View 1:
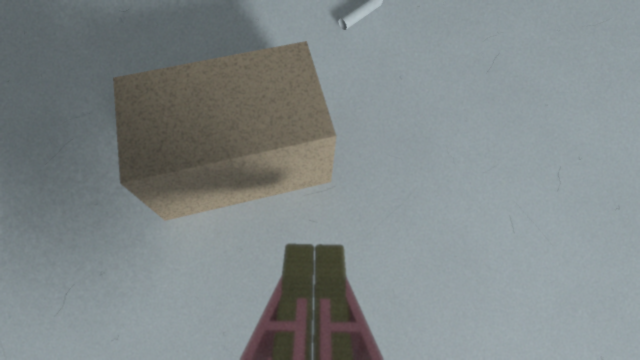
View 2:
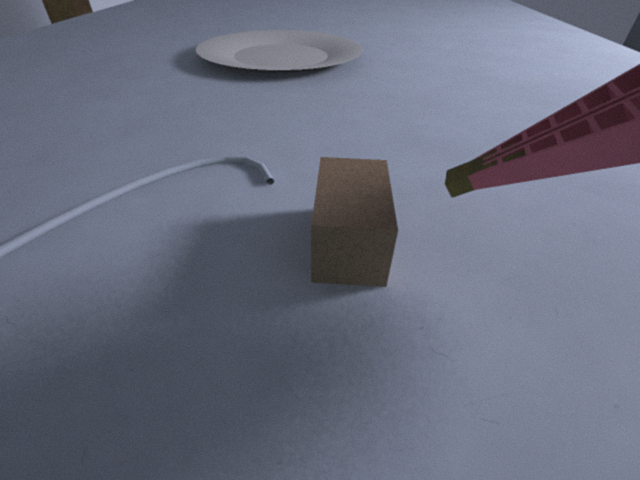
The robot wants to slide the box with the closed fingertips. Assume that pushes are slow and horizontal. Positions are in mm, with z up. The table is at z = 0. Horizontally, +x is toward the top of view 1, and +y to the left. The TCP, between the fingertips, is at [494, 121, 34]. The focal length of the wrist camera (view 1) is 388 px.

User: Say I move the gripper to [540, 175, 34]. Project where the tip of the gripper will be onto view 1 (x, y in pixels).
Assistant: [154, 119]

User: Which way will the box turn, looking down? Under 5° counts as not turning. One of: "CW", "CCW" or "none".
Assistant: CW

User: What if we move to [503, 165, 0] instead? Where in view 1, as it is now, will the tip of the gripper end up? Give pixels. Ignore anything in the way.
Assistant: [196, 249]
